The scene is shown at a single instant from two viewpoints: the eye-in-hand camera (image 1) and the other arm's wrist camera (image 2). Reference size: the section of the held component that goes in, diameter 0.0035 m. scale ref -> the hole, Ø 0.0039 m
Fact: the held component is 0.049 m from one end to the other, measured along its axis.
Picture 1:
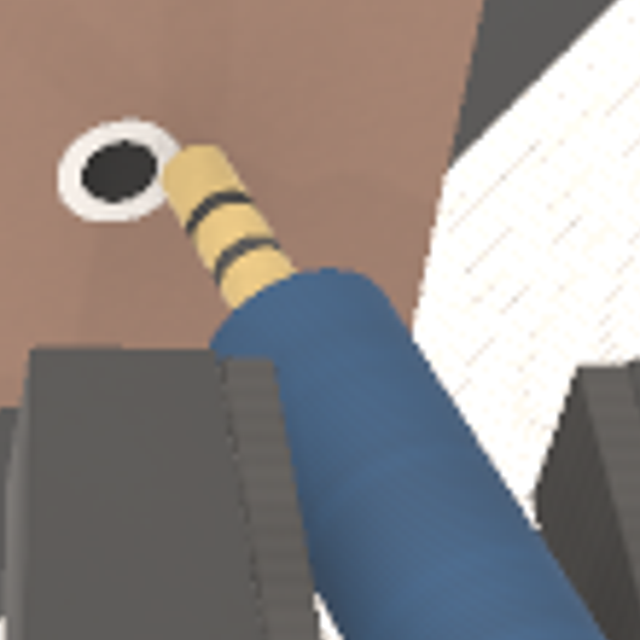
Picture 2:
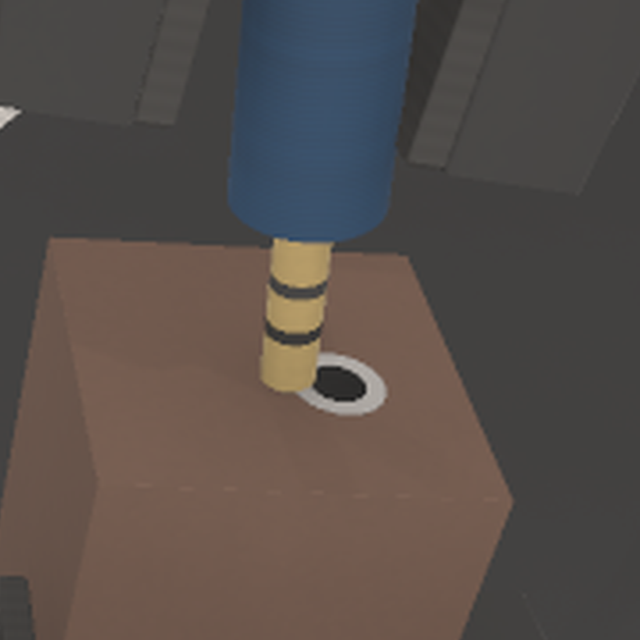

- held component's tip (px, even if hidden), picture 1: [189, 166]
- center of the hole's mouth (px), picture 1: [119, 171]
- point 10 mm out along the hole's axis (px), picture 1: [165, 300]
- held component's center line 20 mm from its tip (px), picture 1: [349, 435]
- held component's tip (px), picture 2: [287, 381]
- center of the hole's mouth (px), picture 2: [337, 383]
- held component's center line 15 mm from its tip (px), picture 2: [308, 184]
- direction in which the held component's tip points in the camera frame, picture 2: [0.05, 0.78, 0.62]
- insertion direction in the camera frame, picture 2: [-0.09, 0.78, 0.62]
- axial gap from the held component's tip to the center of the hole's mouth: 0.3 mm
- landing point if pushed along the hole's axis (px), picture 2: [286, 385]
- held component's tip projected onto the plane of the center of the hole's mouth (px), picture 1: [188, 162]
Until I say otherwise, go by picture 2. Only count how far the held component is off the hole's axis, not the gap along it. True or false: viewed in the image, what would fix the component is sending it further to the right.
True
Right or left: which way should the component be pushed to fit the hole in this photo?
It should be pushed to the right.
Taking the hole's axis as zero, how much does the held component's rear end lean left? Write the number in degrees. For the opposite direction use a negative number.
7
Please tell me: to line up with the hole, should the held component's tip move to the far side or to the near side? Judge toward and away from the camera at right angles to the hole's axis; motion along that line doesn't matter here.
far side
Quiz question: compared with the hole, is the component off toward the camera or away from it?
Toward it
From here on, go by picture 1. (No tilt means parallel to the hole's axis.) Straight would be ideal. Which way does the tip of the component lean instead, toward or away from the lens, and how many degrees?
Toward the lens, 4°
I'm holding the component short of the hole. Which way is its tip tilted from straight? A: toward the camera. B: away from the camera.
A
